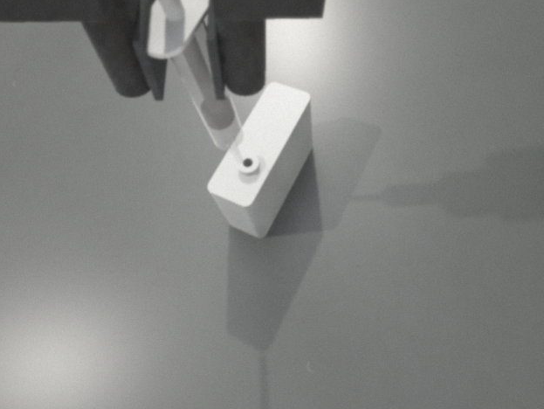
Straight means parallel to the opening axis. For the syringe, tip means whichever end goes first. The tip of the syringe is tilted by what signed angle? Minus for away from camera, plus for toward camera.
-5°

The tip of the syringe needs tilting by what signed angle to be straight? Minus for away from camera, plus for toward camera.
+5°

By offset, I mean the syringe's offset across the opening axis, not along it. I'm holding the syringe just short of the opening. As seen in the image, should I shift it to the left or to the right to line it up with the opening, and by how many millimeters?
To the right, 3.5 mm

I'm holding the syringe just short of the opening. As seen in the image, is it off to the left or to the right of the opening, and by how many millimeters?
To the left, 3.5 mm

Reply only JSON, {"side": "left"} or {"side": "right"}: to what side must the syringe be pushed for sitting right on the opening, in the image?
{"side": "right"}

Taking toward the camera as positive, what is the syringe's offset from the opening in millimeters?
4.3 mm
